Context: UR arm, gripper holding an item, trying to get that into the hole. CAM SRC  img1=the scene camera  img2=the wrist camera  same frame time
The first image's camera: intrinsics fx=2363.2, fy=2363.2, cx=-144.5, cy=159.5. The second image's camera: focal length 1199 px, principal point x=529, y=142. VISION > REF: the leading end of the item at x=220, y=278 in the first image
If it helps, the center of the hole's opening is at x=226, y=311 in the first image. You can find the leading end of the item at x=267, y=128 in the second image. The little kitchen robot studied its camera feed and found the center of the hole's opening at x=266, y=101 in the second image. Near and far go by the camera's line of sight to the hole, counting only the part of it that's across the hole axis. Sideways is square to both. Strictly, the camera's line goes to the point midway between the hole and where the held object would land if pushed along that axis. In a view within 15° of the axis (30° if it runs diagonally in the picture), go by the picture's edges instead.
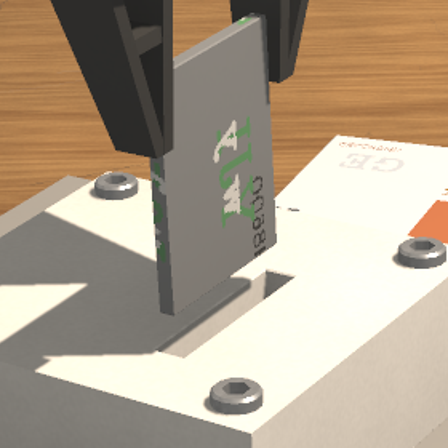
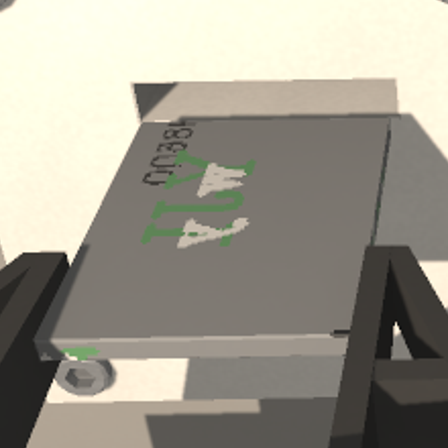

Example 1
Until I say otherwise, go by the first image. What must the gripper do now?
It's lined up and straight, so guide it straight in.
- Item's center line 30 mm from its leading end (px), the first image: x=207, y=58
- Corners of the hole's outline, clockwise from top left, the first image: x=153, y=349, x=265, y=269, x=294, y=275, x=183, y=357
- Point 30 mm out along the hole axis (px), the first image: x=214, y=95
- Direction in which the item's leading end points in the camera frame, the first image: [0.11, 0.92, 0.37]
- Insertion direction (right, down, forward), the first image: [0.11, 0.92, 0.38]
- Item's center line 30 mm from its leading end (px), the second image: x=202, y=331
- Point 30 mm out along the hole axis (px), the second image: x=204, y=287
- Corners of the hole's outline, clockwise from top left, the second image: x=132, y=84, x=395, y=80, x=398, y=118, x=140, y=123
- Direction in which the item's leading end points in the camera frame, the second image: [-0.02, -0.53, 0.85]
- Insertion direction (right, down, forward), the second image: [-0.02, -0.53, 0.85]
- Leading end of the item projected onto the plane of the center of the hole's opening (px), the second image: x=275, y=101
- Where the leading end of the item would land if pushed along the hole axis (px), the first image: x=222, y=314
